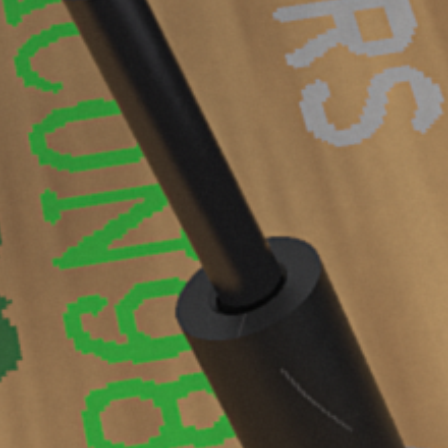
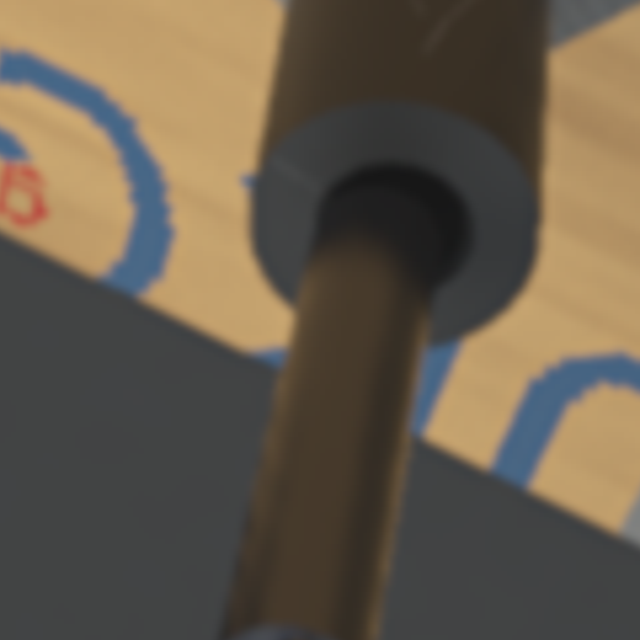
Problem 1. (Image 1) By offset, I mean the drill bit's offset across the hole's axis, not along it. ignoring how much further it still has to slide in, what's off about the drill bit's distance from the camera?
it's too close
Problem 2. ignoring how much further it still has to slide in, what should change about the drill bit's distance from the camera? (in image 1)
make it farther
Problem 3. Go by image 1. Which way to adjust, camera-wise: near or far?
Far.
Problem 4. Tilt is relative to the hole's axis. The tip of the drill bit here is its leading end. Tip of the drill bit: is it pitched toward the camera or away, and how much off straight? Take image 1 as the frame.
Away, 2°
